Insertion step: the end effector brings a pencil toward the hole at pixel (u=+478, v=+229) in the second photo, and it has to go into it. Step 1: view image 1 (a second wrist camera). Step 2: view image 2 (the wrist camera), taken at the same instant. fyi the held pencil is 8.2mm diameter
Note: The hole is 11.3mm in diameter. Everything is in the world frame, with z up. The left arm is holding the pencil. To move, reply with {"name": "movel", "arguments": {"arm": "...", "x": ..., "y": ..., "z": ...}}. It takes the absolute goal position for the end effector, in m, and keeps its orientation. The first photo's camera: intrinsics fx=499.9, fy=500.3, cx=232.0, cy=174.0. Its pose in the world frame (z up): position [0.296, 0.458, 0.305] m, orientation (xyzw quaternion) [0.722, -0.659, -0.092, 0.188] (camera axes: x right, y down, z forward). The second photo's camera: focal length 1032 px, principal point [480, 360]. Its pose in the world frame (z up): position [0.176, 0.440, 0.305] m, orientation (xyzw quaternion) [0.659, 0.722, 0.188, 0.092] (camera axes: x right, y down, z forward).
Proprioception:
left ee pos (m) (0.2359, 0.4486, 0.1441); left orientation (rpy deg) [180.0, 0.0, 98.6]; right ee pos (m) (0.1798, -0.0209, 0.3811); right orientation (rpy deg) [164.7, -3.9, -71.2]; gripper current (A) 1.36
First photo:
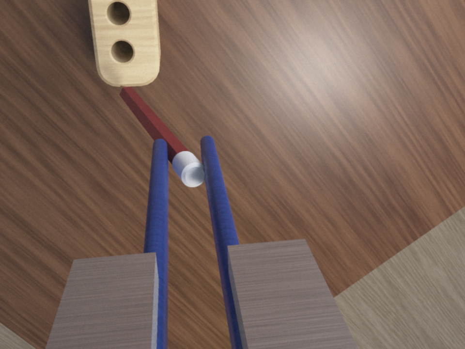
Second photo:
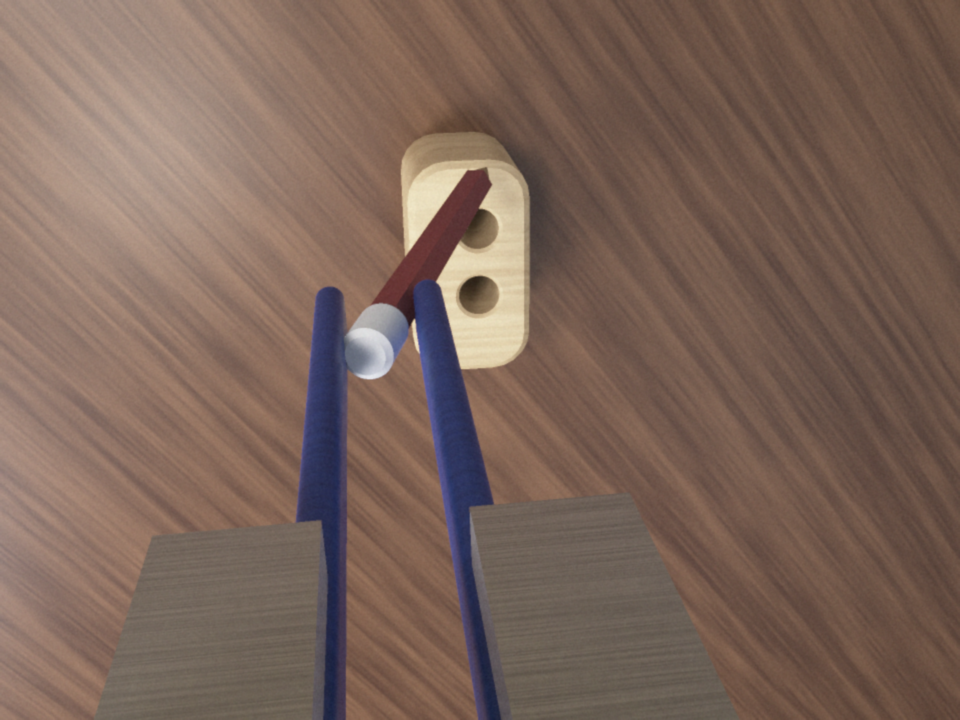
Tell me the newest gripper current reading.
1.36 A
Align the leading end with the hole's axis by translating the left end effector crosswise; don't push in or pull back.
{"name": "movel", "arguments": {"arm": "left", "x": 0.2530, "y": 0.4489, "z": 0.1441}}
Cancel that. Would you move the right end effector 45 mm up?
{"name": "movel", "arguments": {"arm": "right", "x": 0.1798, "y": -0.0209, "z": 0.4261}}
